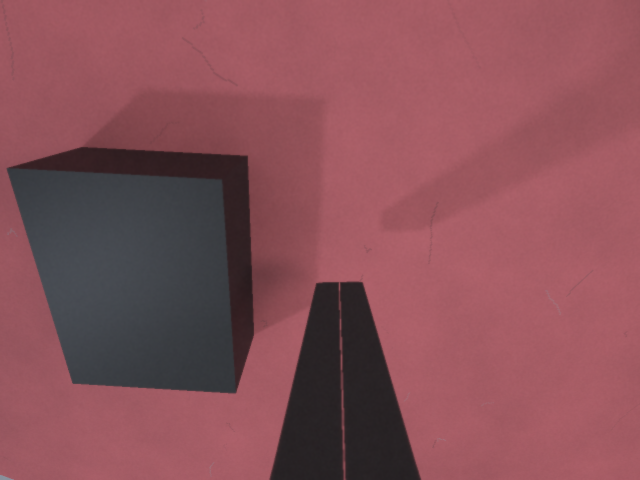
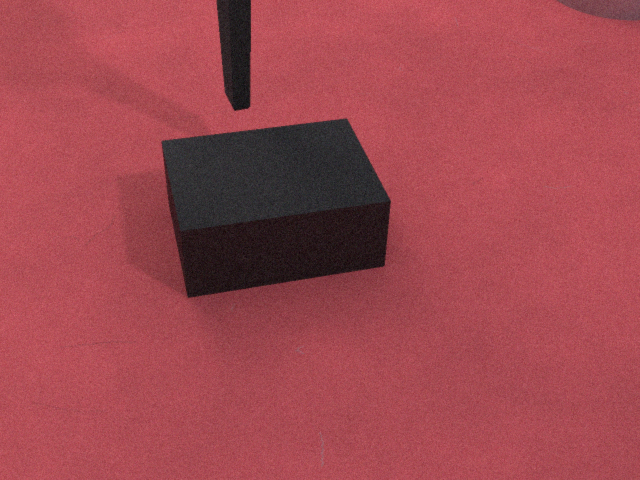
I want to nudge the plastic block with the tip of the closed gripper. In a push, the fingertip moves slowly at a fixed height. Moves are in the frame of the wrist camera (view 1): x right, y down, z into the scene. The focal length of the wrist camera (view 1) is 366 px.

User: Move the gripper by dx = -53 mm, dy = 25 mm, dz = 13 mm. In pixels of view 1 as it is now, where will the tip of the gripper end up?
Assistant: (169, 364)

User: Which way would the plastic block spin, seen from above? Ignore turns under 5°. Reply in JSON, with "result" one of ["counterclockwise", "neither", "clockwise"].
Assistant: {"result": "clockwise"}
